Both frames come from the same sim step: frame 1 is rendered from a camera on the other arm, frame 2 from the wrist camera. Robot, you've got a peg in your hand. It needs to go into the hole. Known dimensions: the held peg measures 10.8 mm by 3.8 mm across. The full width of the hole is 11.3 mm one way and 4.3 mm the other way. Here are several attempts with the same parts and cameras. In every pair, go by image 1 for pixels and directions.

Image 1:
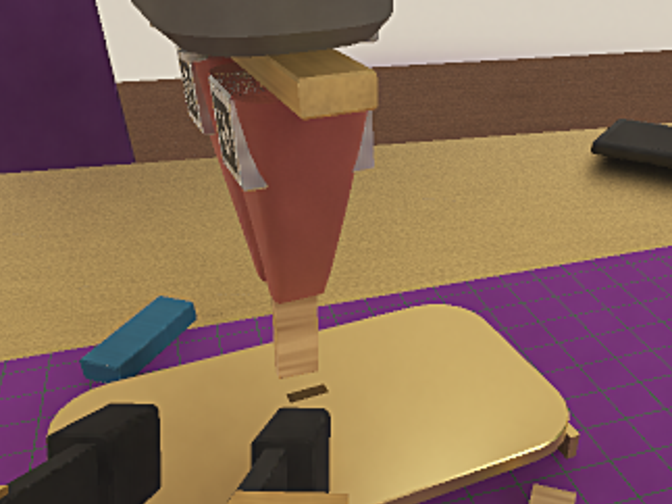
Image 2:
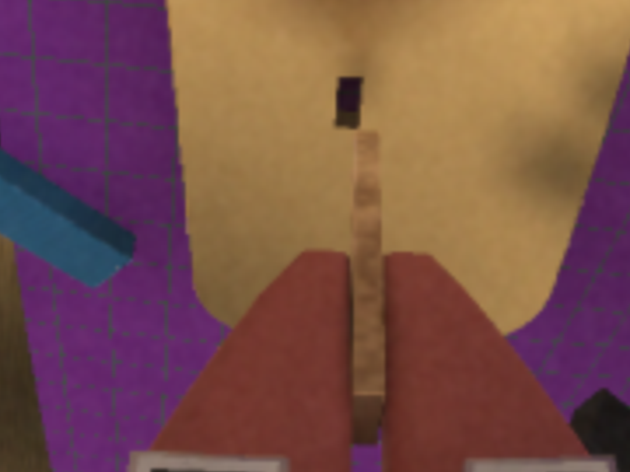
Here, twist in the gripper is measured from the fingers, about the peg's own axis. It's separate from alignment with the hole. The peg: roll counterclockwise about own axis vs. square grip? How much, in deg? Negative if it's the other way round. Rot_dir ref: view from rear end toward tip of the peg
0

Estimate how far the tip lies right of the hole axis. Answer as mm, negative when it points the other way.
-2

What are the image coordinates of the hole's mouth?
[307, 393]

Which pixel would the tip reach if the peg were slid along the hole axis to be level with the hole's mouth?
[300, 401]

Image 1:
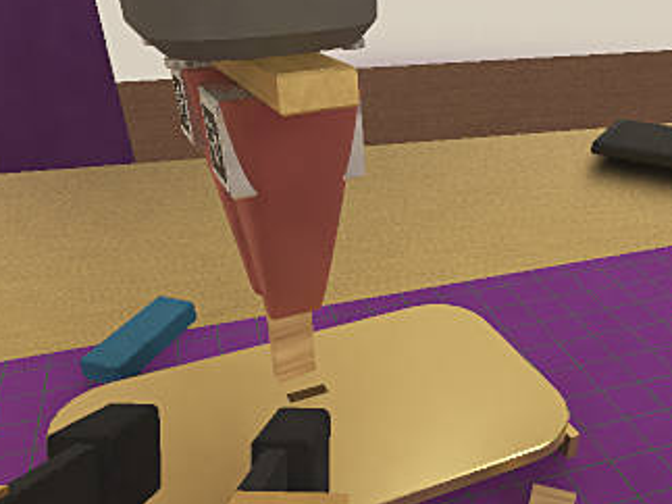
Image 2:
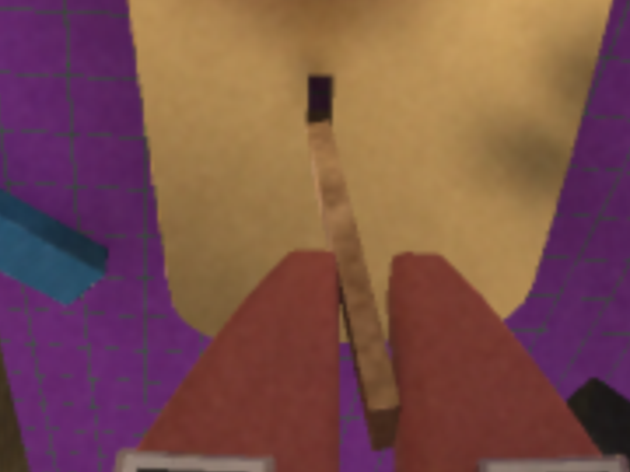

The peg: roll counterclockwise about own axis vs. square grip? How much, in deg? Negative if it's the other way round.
6

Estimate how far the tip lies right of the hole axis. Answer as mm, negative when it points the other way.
-3

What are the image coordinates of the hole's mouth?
[307, 393]

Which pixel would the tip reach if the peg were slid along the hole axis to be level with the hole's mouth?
[298, 395]

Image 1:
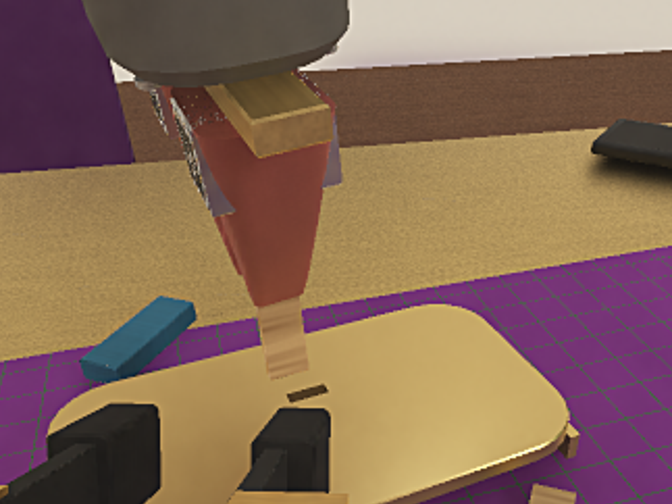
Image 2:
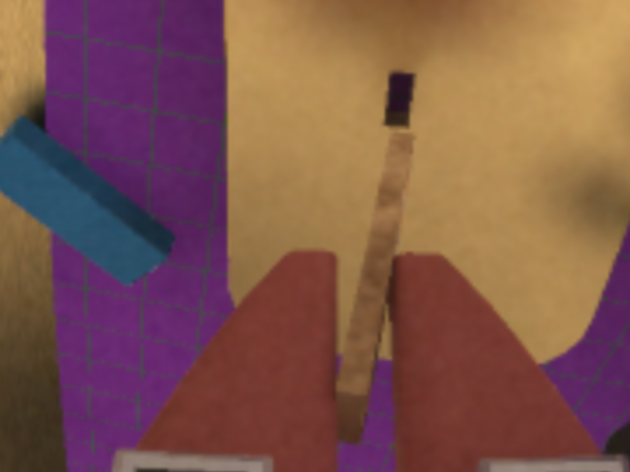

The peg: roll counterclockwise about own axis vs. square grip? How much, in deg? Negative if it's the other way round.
0

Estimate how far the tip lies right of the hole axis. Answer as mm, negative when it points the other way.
-4

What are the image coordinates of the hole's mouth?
[307, 393]

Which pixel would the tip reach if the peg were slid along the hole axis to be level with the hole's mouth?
[292, 399]
